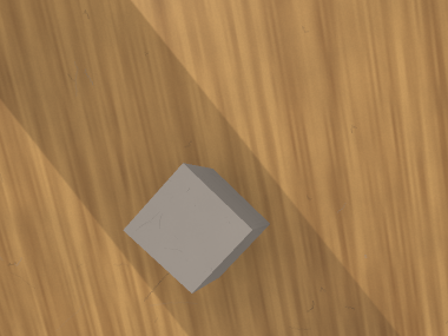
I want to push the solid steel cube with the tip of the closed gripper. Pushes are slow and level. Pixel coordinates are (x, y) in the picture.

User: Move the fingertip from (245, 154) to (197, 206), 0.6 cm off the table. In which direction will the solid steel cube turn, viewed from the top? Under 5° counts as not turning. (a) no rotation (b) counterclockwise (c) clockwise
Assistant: b
